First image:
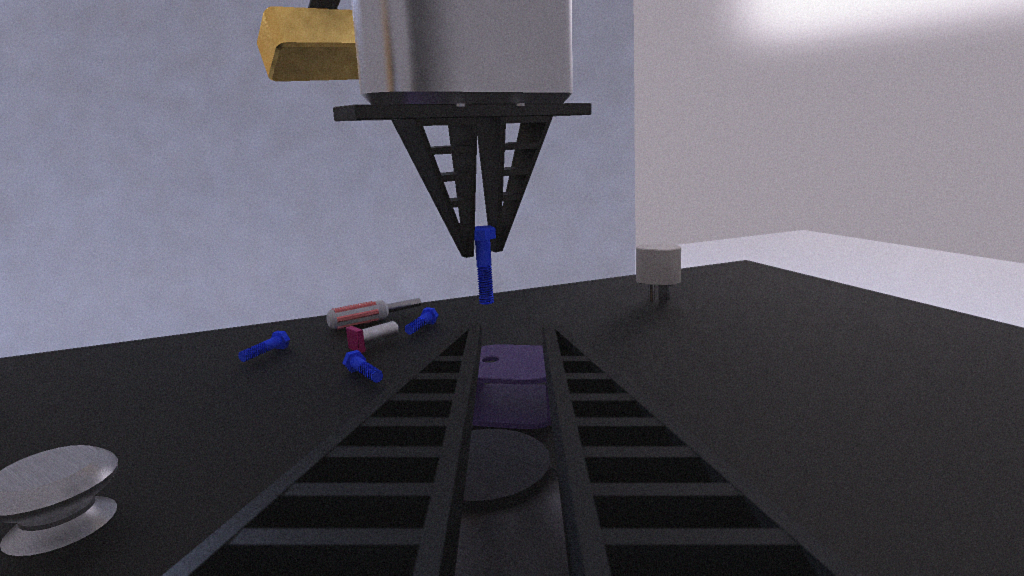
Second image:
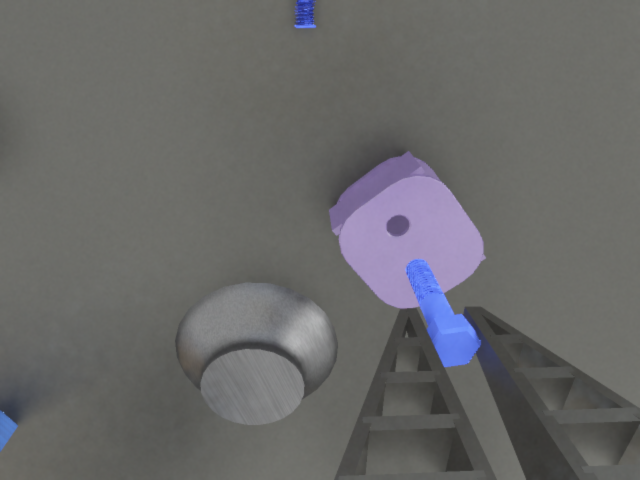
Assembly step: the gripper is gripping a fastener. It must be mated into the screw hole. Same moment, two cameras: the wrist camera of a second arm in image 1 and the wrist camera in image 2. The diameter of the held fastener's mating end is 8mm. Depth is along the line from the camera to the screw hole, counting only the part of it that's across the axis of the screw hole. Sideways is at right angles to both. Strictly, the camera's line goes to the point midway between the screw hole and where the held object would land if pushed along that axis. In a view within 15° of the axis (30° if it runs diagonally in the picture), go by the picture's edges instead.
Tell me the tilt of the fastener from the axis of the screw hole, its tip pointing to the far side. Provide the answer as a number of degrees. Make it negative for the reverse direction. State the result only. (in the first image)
0
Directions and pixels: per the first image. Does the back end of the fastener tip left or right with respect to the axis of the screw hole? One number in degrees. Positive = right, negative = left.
0
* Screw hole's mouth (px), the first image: [490, 358]
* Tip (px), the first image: [486, 302]
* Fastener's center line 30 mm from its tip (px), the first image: [482, 245]
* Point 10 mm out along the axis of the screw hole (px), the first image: [489, 341]
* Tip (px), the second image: [417, 268]
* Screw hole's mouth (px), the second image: [398, 226]
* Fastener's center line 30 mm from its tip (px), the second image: [443, 325]
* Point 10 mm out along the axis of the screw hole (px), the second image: [403, 238]
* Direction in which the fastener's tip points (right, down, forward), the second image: [-0.04, -0.46, 0.89]
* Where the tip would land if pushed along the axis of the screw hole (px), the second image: [398, 227]
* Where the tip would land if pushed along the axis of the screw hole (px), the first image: [490, 359]
